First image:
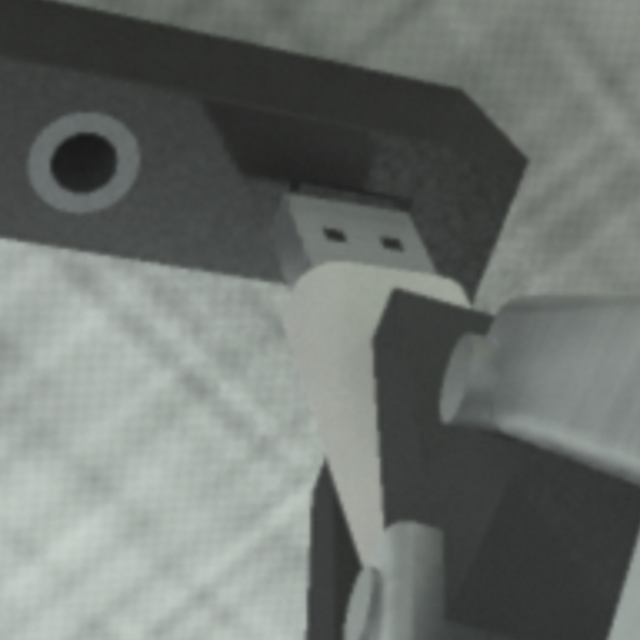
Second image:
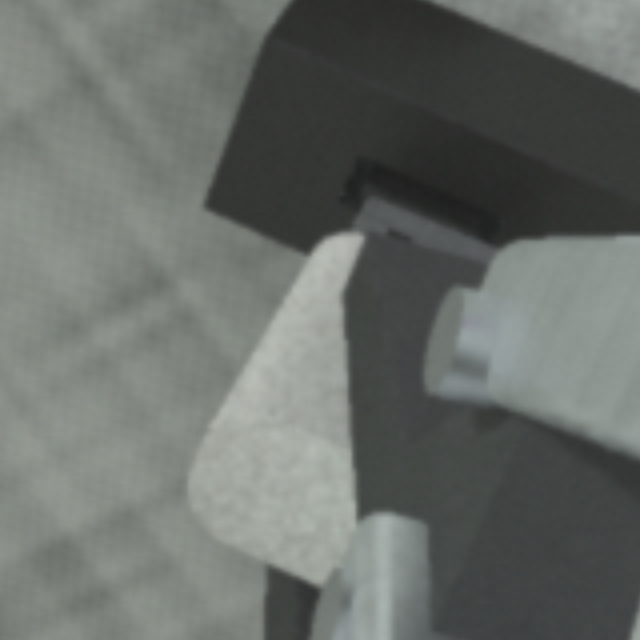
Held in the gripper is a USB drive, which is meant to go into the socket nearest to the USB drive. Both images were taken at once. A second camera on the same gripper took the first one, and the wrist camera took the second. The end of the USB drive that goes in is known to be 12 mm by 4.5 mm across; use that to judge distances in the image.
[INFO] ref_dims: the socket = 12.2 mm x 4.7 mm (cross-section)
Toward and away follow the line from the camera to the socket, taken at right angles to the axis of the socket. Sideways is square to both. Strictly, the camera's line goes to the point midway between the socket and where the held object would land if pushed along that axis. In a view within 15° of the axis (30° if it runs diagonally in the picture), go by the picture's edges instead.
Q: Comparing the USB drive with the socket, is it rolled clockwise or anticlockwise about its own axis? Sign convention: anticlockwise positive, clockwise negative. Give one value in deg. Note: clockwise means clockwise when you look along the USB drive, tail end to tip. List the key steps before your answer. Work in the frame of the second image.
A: Across its tip, its midline runs from (359, 219) to (508, 282)
Matched to the socket, that would run from (360, 218) to (508, 284)
So it's rolled about 1° anticlockwise
=> +1

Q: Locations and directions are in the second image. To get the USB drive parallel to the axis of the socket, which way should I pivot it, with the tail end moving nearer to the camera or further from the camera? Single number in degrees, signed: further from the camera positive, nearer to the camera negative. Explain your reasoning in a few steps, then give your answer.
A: Tip at (434, 251)
30 mm back along its center line: (359, 426)
If it were straight, that would be at (334, 484)
The difference has a component of 59.9 px nearer to the camera
At about 13.22 px/mm, that's 59.9 / 13.22 = 4.5 mm
Its tail end leans asin(4.5 / 30) = 9° that way, so its tip points further from the camera
=> +9
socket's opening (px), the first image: (346, 211)
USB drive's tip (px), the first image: (338, 222)
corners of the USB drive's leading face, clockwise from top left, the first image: (283, 191), (409, 211), (391, 251), (267, 232)
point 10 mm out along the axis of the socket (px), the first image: (380, 263)
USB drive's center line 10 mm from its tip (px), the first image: (367, 291)
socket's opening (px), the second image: (420, 210)
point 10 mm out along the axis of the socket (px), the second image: (390, 273)
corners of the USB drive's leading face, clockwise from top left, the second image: (370, 193), (519, 256), (498, 308), (349, 245)
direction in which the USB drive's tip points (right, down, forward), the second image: [0.25, -0.25, 0.94]
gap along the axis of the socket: 3.9 mm
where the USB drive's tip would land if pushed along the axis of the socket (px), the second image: (444, 226)
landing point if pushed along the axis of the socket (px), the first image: (326, 202)

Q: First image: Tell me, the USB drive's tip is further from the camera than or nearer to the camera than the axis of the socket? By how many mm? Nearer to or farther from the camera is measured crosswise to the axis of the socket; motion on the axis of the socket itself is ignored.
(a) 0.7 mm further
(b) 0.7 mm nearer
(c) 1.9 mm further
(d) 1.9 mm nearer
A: d

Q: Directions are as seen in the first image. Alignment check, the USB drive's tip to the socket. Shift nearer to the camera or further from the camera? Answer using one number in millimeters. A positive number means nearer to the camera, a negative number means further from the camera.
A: -1.9
